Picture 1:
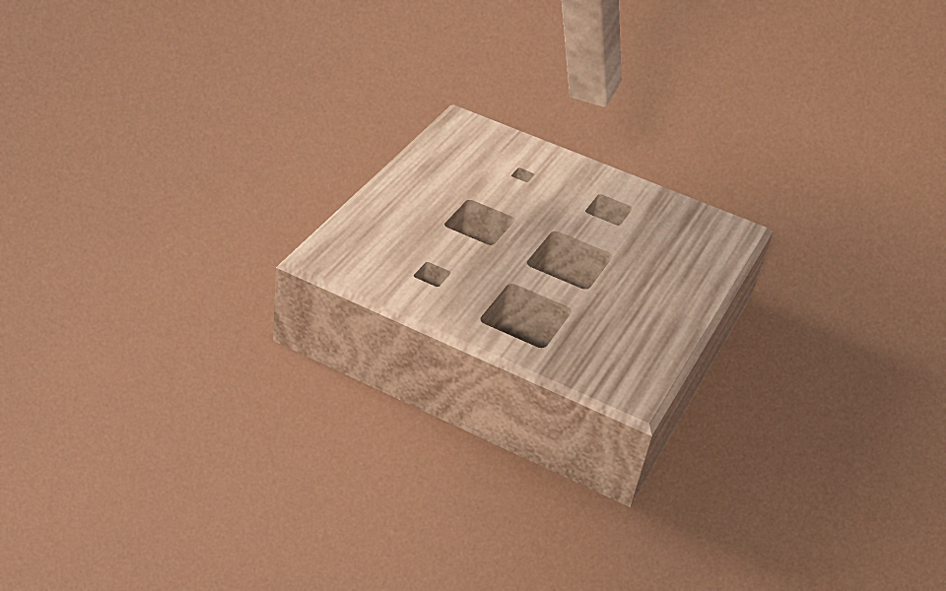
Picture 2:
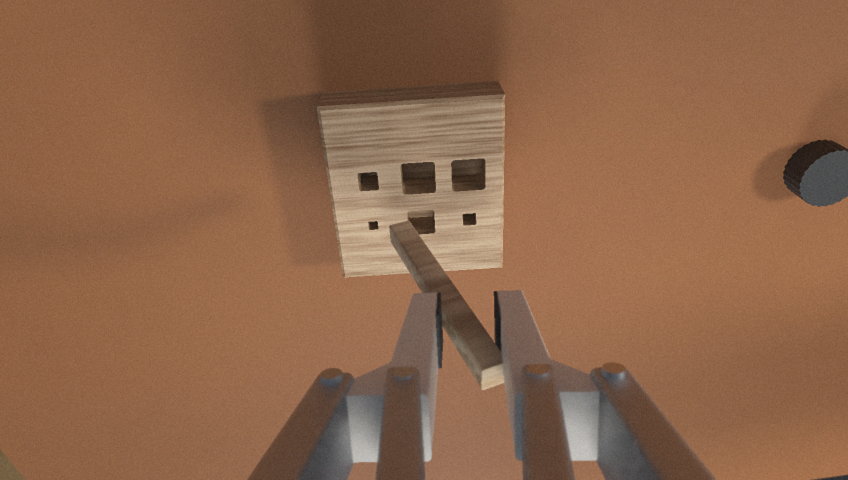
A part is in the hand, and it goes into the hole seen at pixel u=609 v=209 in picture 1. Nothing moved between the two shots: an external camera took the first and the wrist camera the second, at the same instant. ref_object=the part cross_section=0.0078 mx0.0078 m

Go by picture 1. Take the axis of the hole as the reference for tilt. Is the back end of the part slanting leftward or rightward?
It slants leftward.
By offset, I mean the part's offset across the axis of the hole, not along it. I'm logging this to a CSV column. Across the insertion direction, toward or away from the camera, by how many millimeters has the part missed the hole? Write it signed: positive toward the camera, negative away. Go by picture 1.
11.0
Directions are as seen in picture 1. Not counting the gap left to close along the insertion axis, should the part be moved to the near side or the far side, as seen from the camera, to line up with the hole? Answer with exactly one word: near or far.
far
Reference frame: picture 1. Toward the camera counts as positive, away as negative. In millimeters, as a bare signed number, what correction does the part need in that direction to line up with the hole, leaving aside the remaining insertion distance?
-11.0
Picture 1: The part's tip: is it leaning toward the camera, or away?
away
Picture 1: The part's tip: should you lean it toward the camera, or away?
toward
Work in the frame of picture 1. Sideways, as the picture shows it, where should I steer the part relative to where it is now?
Further right
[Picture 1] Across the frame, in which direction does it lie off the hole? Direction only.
left
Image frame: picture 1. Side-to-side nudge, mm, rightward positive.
8.0 mm
